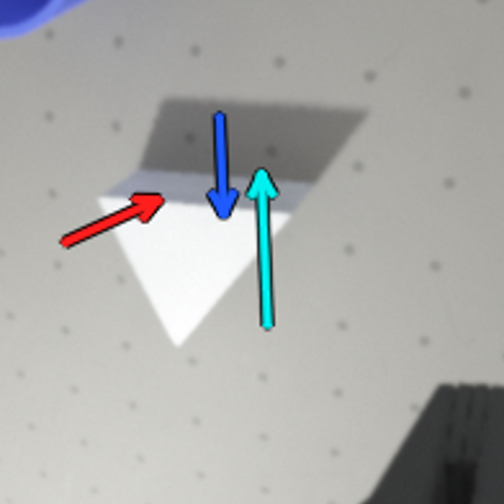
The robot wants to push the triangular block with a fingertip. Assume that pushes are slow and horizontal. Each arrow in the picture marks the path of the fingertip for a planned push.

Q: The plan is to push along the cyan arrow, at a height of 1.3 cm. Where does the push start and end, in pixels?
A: From [267, 324] to [261, 174]

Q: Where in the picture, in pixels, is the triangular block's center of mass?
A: [200, 238]

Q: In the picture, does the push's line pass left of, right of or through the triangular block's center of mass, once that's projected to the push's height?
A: Right of it

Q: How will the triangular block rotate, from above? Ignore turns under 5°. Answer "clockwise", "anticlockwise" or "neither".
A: anticlockwise
